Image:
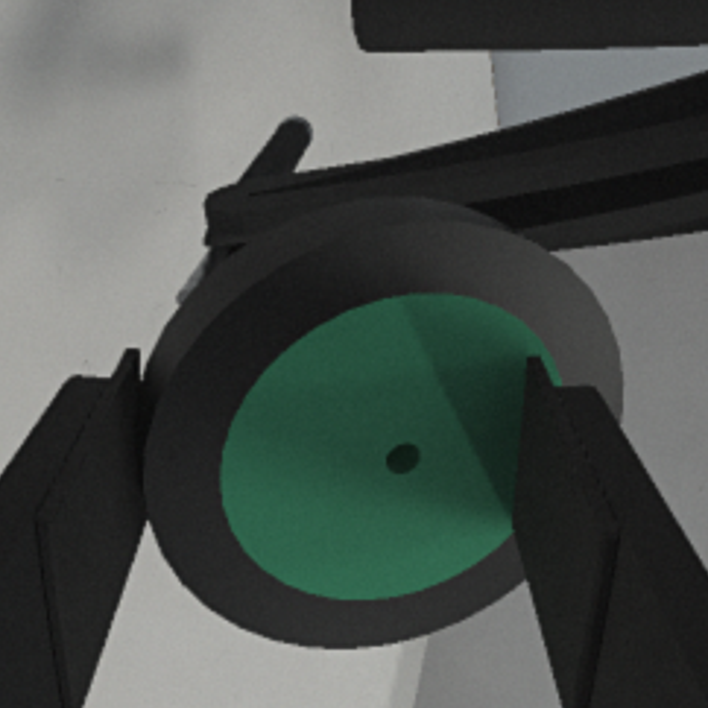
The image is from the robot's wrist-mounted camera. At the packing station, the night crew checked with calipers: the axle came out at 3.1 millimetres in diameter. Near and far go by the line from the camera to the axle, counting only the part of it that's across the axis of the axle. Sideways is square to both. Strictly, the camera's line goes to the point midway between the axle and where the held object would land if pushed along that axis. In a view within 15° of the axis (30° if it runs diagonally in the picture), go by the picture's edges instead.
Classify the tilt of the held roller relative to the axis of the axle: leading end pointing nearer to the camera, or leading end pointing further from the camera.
Further
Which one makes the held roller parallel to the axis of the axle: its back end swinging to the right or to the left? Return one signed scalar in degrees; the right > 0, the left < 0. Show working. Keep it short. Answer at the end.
Leading end at [371, 416]
10 mm back along its center line: [403, 458]
If it were straight, that would be at [364, 461]
The difference has a component of 34.6 px to the right
At about 9.72 px/mm, that's 34.6 / 9.72 = 3.6 mm
Its back end leans asin(3.6 / 10) = 21° that way, so its leading end points to the left
Answer: -21
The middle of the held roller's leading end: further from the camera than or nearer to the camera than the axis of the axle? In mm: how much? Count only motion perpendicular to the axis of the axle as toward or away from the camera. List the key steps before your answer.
Leading end at [371, 416], axle at [186, 299]
Gap along the axis ≈ 36.7 mm
Pushed straight on, it lands at [386, 298]
Its miss has a component of 72.6 px nearer to the camera
Scale that way ≈ 6.1 px/mm
Offset = 72.6 / 6.1 = 11.9 mm
Answer: 11.9 mm nearer
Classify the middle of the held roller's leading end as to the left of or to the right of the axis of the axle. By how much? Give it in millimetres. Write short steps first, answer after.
Leading end at [371, 416], axle at [186, 299]
Gap along the axis ≈ 36.7 mm
Pushed straight on, it lands at [386, 298]
Its miss has a component of 186.3 px to the right
Scale that way ≈ 6.82 px/mm
Offset = 186.3 / 6.82 = 27.3 mm
Answer: 27.3 mm right
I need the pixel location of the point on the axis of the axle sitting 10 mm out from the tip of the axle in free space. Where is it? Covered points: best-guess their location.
[169, 324]
